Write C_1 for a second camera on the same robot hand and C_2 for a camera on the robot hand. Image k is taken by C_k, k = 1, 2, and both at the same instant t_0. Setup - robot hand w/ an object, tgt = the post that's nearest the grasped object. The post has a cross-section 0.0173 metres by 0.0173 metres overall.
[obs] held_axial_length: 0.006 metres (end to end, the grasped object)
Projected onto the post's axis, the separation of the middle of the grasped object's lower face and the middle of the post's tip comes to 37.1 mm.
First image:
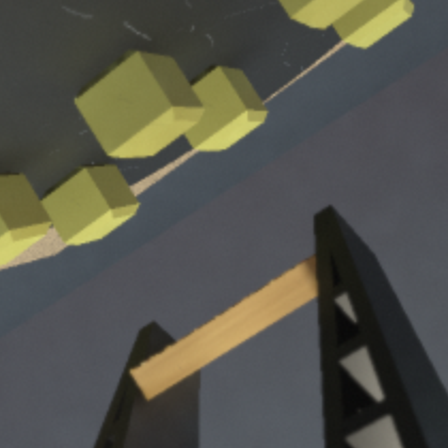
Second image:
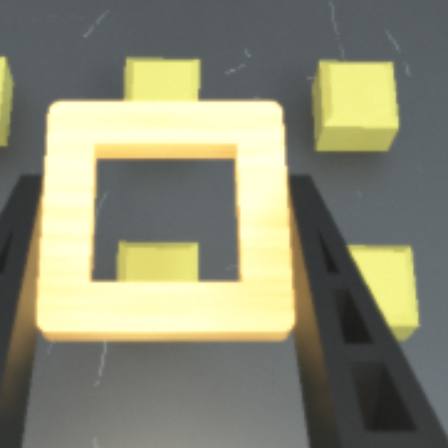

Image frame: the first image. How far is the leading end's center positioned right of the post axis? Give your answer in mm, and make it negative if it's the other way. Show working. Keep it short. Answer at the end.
Leading end at [249, 295], post at [162, 139]
Gap along the axis ≈ 37.1 mm
Pushed straight on, it lands at [153, 143]
Its miss has a component of 10.4 px left
Scale that way ≈ 4.82 px/mm
Offset = 10.4 / 4.82 = 2.2 mm
Final answer: -2.2
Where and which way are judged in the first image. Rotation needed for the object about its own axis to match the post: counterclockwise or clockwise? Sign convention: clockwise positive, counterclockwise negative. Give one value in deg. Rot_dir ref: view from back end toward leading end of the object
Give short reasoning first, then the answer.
Across its leading end, its midline runs from [172, 345] to [332, 242]
Matched to the post, that would run from [171, 345] to [333, 242]
So it's rolled about 1° counterclockwise
Final answer: 1
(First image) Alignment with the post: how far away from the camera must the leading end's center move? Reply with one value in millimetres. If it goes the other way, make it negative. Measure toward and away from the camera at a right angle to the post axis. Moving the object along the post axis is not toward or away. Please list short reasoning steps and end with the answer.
The first image: leading end at [249, 295], post at [162, 139]
The second image: leading end at [165, 223], post at [157, 278]
Let g be the gap along the axis, d the offset away from the first image's camera, and s the offset to the right in the first image
s ≈ -2.2 mm
In the first image it looks 36.0 mm out along the axis: 0.98 g + 0.21 d = 36.0
In the second image it looks 9.5 mm out along the axis: 0.3 g + 0.87 d + 0.38 s = 9.5
Solving: g = 36.9 mm, d = -0.8 mm
Final answer: 0.8
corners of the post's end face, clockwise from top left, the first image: [124, 158], [174, 120], [199, 121], [152, 155]
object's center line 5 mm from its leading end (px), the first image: [262, 316]
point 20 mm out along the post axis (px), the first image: [213, 220]
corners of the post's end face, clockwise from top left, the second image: [127, 247], [189, 248], [189, 309], [125, 308]
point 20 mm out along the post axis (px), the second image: [156, 246]
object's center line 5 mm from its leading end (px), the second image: [165, 213]
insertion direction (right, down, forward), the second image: [0.00, 0.45, 0.89]
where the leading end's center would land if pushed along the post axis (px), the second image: [165, 285]
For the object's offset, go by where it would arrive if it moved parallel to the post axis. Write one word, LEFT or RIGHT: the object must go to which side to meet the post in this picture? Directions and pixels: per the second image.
LEFT
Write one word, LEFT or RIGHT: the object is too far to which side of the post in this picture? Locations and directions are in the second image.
RIGHT
